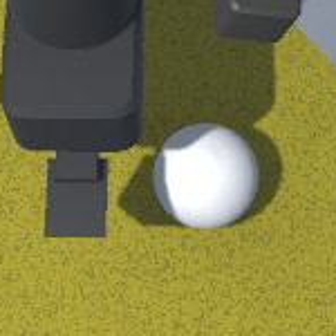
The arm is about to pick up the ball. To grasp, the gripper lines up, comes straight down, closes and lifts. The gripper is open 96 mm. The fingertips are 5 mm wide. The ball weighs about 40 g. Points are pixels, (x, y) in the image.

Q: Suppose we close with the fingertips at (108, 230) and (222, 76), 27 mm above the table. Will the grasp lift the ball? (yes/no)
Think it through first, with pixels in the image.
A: Way in: clear.
The fingers overlap it by 13 mm from their tips.
They meet a corner or a slope.
That's too steep for friction to hold.
Answer: no
